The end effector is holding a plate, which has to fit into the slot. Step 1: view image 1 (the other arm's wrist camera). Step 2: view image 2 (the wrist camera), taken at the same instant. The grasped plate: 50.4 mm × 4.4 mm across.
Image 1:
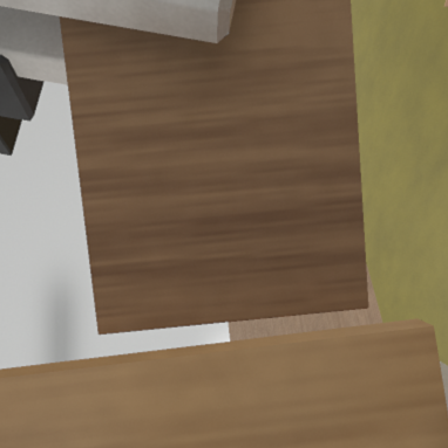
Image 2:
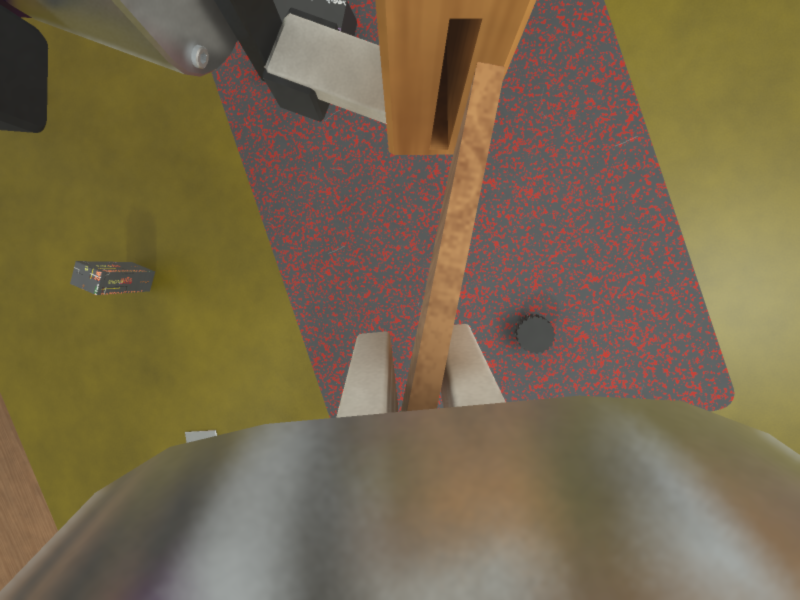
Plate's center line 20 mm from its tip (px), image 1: [223, 213]
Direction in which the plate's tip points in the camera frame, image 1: [0.10, 0.99, 0.12]
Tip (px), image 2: [470, 130]
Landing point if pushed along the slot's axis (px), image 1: [236, 349]

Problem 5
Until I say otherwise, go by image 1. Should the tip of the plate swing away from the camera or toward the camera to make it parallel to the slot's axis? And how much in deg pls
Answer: 11.6° toward

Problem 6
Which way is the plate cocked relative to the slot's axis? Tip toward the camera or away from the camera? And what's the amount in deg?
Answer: 11.6° away

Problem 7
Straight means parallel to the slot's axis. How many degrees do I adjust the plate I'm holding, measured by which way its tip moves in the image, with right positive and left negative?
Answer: 2.0°

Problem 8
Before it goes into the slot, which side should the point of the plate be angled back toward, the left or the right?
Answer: It should be angled back toward the right.
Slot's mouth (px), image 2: [448, 102]

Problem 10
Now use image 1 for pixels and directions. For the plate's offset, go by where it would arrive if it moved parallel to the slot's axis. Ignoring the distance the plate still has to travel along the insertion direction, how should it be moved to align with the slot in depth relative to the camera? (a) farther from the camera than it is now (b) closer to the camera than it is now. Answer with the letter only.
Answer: b
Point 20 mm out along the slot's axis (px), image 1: [216, 240]
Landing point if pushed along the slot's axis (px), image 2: [469, 106]

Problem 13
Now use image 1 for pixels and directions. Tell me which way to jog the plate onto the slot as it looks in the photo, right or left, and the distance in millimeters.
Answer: Left, 1.2 millimeters

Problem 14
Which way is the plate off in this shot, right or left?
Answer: It's off to the right.
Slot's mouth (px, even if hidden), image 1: [229, 348]
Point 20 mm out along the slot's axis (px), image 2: [449, 196]
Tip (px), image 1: [233, 321]

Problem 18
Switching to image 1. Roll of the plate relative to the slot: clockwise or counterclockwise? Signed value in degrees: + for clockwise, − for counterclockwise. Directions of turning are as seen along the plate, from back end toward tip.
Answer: -1.1
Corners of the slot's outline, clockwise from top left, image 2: [449, 18], [482, 18], [448, 149], [429, 150]

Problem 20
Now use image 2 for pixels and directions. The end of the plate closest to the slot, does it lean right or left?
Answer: It leans right.

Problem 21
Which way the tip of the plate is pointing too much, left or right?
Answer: It points too much to the right.
